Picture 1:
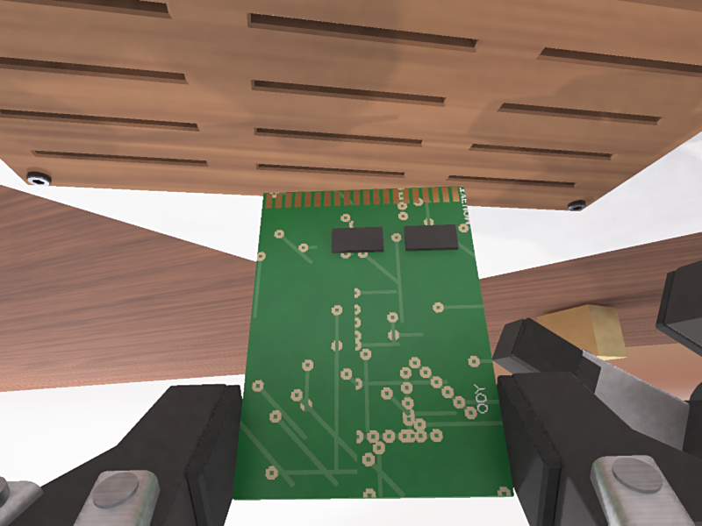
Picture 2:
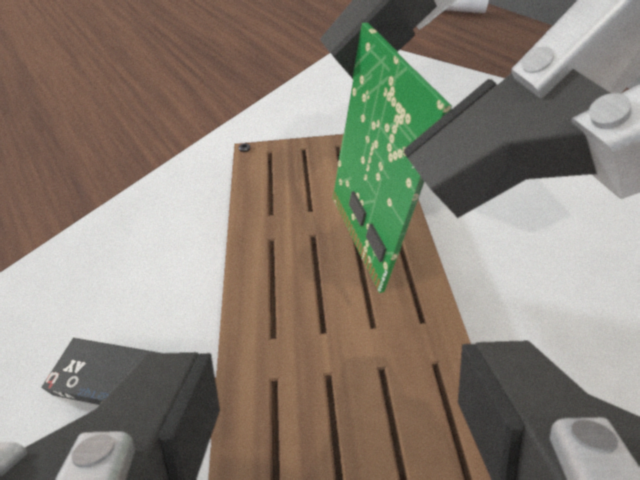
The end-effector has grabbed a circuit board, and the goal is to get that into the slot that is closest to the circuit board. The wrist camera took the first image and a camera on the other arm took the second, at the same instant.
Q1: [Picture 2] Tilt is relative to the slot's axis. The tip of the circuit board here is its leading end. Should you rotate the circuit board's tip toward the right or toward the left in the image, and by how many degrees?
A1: Toward the right, 8°

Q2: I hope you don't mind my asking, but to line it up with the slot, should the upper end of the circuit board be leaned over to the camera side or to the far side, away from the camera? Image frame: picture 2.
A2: Camera side

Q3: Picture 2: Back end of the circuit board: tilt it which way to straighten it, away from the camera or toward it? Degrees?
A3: Toward the camera, 4°

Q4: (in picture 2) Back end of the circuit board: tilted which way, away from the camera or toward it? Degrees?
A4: Away from the camera, 4°

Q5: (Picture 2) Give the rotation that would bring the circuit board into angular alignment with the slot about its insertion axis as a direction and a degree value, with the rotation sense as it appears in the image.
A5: clockwise 12 deg

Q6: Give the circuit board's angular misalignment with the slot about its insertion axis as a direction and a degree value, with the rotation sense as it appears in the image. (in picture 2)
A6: anticlockwise 12 deg

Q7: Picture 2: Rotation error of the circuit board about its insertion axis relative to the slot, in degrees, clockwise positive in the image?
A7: -12

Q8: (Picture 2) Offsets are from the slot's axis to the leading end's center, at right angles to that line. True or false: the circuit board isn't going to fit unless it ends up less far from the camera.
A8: False

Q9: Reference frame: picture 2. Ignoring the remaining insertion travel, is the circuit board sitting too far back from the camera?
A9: No.

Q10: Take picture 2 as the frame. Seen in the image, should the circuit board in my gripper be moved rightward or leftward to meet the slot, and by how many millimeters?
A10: Rightward, 3 mm

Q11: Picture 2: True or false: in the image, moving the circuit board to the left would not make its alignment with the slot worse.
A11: False

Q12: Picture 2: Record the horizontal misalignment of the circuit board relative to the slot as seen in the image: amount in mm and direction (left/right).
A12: 3 mm left
